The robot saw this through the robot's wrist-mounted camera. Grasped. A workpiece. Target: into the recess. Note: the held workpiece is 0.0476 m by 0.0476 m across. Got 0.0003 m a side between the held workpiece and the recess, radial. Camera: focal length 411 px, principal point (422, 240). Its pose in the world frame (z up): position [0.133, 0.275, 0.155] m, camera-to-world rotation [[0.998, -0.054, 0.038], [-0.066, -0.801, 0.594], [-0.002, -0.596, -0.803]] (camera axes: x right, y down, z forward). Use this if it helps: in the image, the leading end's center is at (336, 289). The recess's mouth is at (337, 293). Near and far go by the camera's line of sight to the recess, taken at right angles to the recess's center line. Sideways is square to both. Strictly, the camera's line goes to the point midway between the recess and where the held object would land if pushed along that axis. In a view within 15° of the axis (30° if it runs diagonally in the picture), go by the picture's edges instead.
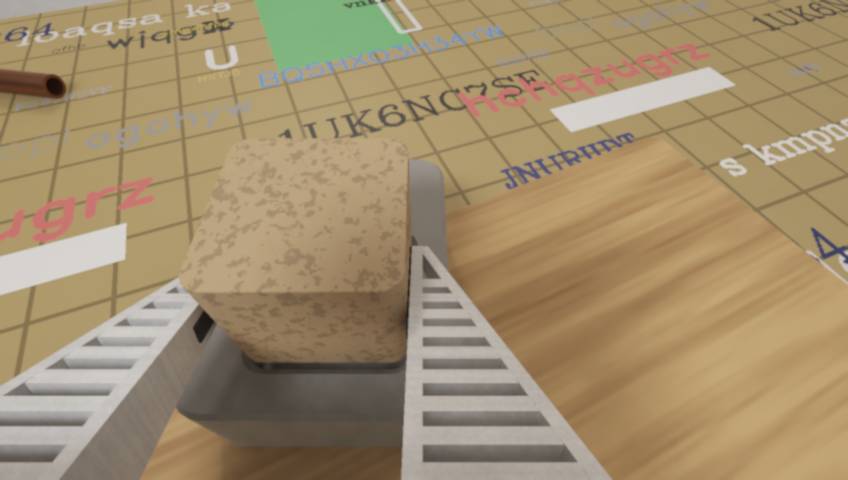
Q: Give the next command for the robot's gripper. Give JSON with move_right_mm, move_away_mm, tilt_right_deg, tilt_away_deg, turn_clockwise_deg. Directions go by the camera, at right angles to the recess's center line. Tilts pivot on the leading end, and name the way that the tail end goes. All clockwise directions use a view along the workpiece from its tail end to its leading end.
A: {"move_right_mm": -0.1, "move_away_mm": 0.0, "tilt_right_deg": 0, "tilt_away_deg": 0, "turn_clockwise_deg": 0}
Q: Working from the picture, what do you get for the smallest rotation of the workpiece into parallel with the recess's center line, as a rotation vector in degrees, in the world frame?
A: [0, 0, 0]
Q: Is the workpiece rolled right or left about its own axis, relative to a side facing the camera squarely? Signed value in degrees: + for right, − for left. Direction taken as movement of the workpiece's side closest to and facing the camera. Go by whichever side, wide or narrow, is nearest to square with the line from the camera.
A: -23
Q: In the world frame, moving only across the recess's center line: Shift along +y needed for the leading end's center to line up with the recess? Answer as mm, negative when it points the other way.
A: 0.0
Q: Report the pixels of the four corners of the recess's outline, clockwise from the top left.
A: (278, 234), (412, 234), (410, 367), (243, 367)
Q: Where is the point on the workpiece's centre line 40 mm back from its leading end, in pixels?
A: (307, 207)
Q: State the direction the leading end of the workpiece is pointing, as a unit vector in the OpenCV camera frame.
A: [0.00, 0.59, 0.81]
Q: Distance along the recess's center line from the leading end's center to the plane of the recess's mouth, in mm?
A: 2.7 mm
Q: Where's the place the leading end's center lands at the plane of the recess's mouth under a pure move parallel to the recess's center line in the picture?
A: (337, 293)
